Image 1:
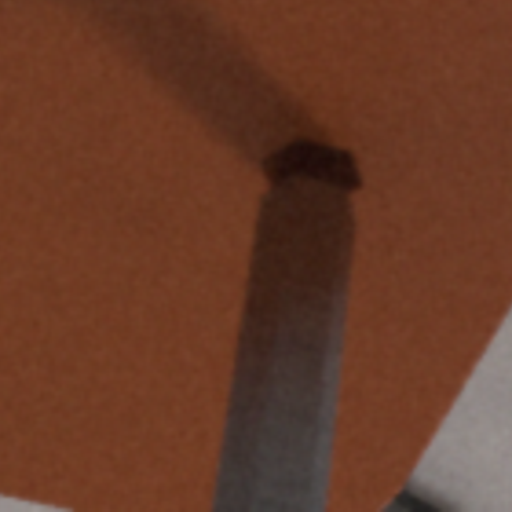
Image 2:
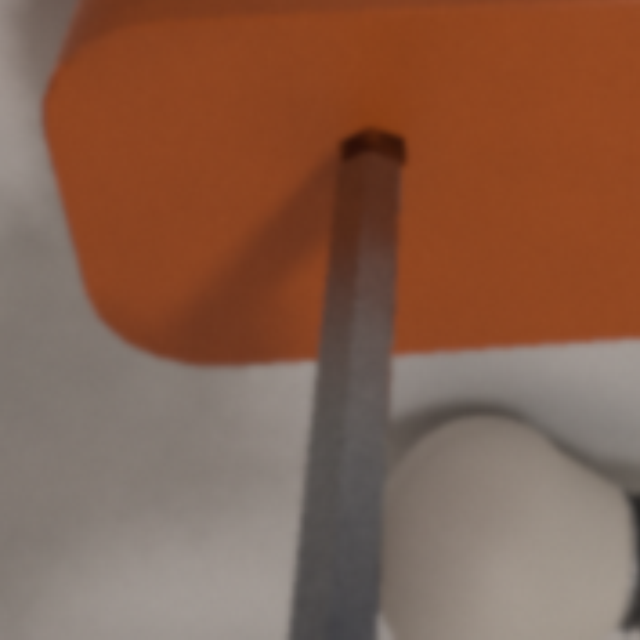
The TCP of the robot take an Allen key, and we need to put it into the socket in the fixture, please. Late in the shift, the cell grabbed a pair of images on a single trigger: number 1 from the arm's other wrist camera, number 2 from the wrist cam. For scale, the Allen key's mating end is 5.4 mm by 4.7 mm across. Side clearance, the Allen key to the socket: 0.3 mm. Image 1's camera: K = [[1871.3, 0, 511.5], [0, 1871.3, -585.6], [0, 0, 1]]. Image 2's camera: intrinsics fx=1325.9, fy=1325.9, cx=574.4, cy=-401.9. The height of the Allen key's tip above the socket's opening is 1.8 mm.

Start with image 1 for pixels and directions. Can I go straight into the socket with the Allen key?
Yes. It's lined up and straight, so guide it straight in.
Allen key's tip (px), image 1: (309, 201)
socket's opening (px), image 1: (311, 173)
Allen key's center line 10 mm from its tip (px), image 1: (286, 378)
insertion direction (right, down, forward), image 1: [0.02, -0.52, 0.85]
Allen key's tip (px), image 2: (370, 171)
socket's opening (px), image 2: (372, 153)
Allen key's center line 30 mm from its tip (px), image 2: (335, 613)
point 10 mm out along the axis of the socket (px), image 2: (363, 268)
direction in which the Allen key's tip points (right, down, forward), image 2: [-0.07, -0.46, 0.88]
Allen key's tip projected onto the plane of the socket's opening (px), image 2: (371, 152)
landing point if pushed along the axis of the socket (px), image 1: (313, 173)

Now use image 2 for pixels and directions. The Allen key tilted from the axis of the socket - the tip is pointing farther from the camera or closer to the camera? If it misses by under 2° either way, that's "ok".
ok
